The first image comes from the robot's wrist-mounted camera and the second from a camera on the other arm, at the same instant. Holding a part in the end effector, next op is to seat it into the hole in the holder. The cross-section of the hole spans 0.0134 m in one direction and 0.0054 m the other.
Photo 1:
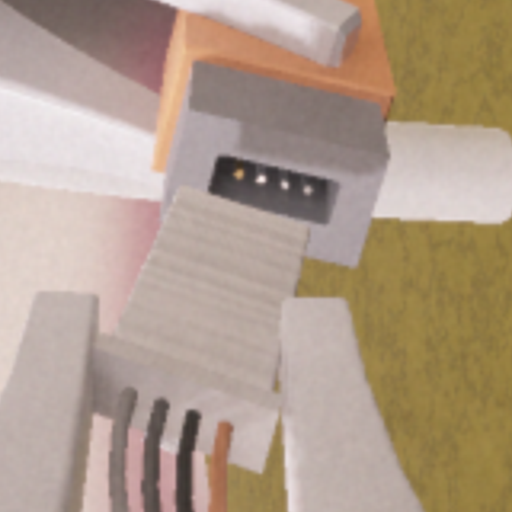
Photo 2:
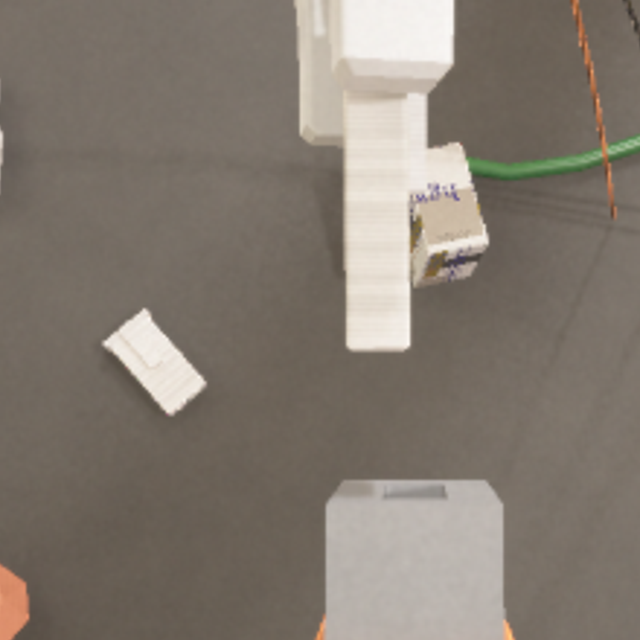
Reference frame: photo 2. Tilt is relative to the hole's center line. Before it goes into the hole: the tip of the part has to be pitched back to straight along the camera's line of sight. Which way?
Toward the lens
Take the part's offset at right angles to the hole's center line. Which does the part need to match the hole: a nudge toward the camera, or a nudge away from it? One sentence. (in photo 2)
It needs a nudge away from the camera.
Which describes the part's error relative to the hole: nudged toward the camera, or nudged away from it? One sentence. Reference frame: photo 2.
It's nudged toward the camera.
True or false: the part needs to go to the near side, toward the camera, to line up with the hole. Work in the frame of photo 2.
False
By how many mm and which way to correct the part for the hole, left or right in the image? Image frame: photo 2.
3 mm right
